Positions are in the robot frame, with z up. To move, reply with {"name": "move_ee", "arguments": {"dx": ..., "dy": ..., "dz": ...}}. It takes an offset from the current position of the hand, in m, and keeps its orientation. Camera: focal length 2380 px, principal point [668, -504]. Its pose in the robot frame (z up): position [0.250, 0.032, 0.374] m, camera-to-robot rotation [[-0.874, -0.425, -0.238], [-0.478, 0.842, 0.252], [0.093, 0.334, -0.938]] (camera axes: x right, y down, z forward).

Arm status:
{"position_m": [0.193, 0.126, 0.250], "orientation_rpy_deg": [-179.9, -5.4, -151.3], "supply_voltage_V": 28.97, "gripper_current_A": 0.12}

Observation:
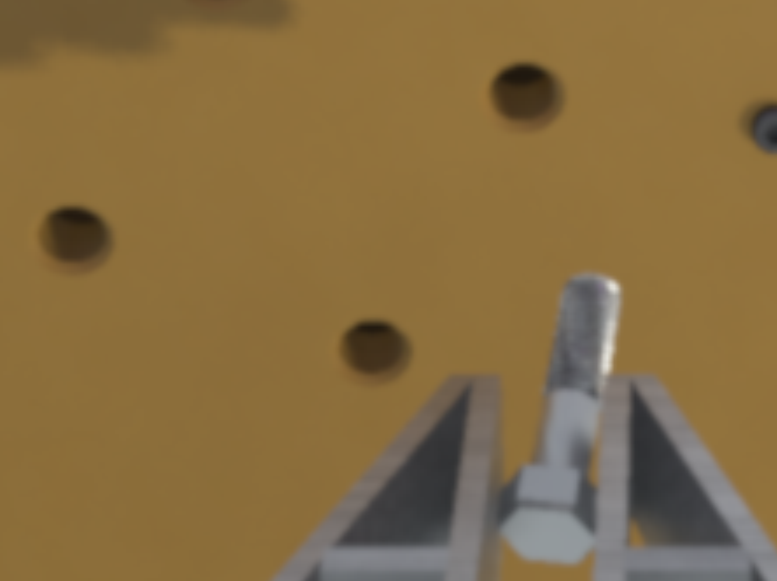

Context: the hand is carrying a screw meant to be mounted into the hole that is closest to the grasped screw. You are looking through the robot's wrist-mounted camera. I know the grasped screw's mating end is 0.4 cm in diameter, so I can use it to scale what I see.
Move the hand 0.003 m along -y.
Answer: {"name": "move_ee", "arguments": {"dx": 0.000, "dy": -0.003, "dz": 0.000}}
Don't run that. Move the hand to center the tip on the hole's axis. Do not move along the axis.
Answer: {"name": "move_ee", "arguments": {"dx": 0.004, "dy": 0.002, "dz": 0.000}}
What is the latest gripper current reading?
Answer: 0.12 A
